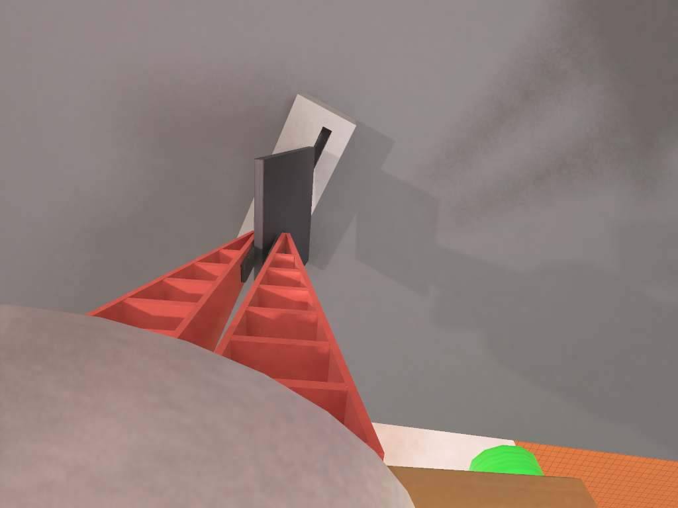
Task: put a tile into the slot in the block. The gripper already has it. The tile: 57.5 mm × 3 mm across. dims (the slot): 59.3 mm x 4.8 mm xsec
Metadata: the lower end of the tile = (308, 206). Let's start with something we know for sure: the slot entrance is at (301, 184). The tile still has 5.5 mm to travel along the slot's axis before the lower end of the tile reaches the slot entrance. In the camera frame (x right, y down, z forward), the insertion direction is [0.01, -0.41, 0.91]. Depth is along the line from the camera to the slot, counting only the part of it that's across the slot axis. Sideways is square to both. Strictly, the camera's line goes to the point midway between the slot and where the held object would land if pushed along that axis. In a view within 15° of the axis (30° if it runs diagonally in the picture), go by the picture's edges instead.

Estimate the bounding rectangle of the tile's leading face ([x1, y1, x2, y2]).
[303, 146, 315, 260]
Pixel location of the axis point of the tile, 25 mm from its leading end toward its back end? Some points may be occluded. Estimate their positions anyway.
(294, 218)
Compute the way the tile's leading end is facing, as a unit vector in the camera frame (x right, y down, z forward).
[0.16, -0.31, 0.94]
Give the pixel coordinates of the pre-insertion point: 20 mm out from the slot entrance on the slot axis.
(296, 195)
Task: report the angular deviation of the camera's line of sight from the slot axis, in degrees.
16
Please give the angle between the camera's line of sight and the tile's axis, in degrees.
19
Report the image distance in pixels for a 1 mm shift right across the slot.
2.0
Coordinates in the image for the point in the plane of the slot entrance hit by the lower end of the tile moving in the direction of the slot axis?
(309, 202)
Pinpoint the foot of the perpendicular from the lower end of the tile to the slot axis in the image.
(300, 186)
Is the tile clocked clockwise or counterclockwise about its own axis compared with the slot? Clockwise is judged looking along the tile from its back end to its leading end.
counterclockwise
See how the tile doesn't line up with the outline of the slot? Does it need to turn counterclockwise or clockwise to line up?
clockwise
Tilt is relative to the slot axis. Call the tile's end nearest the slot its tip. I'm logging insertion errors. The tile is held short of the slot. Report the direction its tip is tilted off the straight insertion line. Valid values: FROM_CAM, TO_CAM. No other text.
FROM_CAM
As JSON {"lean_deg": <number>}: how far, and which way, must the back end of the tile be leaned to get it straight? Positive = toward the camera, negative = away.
{"lean_deg": -2}
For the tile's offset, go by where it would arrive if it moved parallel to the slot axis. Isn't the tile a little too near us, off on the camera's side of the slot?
No
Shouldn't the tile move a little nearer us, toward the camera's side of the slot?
Yes
